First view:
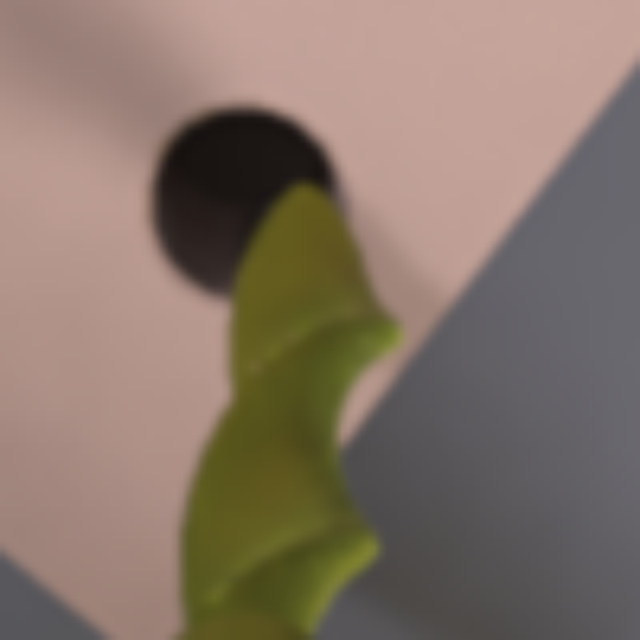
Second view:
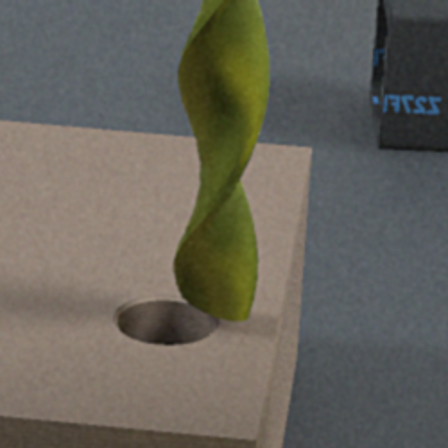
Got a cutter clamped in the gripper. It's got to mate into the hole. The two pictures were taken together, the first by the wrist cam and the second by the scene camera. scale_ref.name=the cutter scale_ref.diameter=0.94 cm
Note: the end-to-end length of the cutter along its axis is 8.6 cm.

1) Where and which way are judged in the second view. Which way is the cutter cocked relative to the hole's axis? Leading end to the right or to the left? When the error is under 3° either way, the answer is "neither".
neither

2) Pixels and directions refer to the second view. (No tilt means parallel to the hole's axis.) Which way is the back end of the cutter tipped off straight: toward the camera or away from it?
The back end is tipped toward the camera.

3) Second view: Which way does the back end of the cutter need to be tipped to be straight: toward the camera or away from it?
The back end needs to be tipped away from the camera.

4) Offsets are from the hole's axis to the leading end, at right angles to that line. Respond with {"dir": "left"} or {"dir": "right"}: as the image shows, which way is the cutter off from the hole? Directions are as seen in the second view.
{"dir": "right"}
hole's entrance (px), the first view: (245, 205)
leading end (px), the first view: (327, 262)
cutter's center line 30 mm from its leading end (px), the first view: (282, 517)
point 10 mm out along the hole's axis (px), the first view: (244, 253)
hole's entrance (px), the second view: (166, 319)
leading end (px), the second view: (214, 303)
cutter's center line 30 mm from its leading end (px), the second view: (224, 63)
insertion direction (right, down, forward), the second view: [-0.05, 0.85, 0.52]
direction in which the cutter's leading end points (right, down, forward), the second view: [-0.05, 0.76, 0.65]
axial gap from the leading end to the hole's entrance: 2 mm
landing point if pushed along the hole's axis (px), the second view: (213, 320)
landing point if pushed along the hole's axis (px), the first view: (326, 252)

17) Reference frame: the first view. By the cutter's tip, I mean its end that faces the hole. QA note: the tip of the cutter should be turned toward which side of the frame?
Left

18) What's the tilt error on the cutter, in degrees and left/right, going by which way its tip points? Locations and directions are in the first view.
5.0° right
